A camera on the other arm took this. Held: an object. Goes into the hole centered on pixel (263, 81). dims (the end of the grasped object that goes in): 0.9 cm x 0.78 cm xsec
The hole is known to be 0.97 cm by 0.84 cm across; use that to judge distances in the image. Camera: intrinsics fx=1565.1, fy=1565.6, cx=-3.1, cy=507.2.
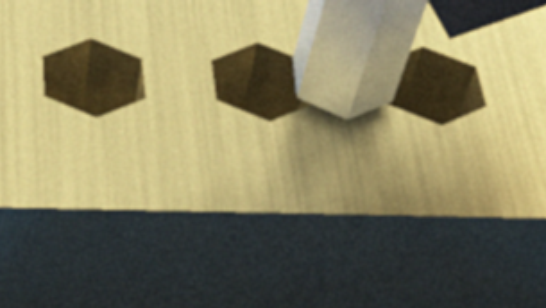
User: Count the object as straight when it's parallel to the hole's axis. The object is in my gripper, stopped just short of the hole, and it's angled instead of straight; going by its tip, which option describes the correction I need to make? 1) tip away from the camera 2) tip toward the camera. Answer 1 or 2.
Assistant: 2
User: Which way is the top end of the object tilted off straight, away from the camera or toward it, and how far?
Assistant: Toward the camera, 2.4 degrees
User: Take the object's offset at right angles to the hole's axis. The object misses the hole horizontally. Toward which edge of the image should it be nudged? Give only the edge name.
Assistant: left
